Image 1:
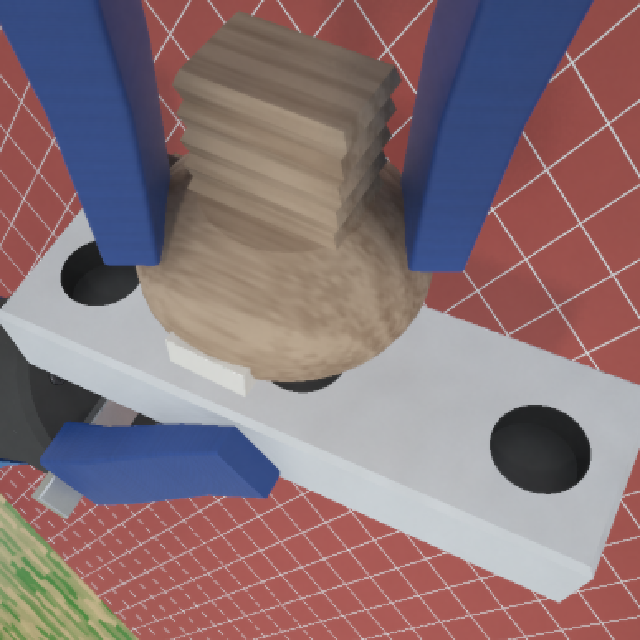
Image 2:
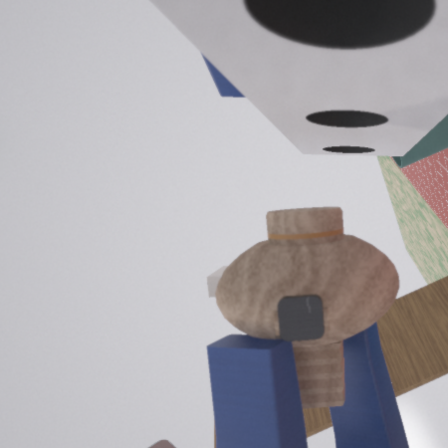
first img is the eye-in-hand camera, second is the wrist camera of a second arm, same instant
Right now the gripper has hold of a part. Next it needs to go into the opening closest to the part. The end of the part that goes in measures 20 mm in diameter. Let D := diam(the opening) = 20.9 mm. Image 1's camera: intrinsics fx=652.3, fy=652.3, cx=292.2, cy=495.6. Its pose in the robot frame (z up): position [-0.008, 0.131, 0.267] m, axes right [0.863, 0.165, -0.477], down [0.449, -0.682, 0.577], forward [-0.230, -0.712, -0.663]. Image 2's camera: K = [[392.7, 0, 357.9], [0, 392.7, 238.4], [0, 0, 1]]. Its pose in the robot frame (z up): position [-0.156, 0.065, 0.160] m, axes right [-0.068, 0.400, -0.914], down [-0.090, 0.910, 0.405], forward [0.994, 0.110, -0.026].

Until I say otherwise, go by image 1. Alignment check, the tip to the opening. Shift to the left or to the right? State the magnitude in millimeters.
3.7 mm right
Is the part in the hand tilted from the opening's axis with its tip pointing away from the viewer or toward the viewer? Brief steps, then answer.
If it were straight, the part would be seen about 37° from end-on
It's seen about 39° from end-on
Its tail end leans 39 - 37 = 2° away from the viewer, so its tip points toward the viewer
So: toward
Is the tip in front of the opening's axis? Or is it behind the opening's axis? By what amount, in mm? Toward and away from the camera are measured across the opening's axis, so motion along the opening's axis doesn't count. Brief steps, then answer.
Image 1: tip at (283, 331), opening at (303, 353)
Image 2: tip at (304, 209), opening at (347, 119)
Let g be the gap along the axis, d the offset away from image 1's camera, and s the offset to the right in image 1
s ≈ -3.7 mm
In image 1 it looks 4.3 mm out along the axis: 0.57 g + 0.82 d + 0.02 s = 4.3
In image 2 it looks 22.7 mm out along the axis: 0.98 g - 0.11 d + 0.17 s = 22.7
Solving: g = 22.6 mm, d = -10.4 mm
So: 10.4 mm in front
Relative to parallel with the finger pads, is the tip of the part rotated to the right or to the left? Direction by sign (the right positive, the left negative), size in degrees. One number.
0
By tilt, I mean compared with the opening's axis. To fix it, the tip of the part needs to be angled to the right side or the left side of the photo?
It needs to be angled to the right side.
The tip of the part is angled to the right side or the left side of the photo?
It is angled to the left side.
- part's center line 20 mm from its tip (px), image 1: (285, 250)
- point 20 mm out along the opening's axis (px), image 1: (300, 294)
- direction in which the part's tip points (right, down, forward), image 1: [-0.02, 0.42, 0.91]
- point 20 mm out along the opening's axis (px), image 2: (346, 199)
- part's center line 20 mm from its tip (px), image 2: (310, 283)
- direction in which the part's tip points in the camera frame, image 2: [-0.06, -0.99, -0.13]
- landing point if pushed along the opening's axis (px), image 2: (304, 120)
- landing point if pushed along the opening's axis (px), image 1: (290, 393)
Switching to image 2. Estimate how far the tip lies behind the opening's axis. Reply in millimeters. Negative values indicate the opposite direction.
2.9
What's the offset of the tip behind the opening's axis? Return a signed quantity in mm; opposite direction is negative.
2.9
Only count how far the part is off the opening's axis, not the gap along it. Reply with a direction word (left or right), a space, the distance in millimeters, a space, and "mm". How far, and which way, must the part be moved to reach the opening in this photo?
right 10.7 mm
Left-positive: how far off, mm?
10.7 mm
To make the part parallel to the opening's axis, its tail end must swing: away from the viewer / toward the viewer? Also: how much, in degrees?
2 degrees toward
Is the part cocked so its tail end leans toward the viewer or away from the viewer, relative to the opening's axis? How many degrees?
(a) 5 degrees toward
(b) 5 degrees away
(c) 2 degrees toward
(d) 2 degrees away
d
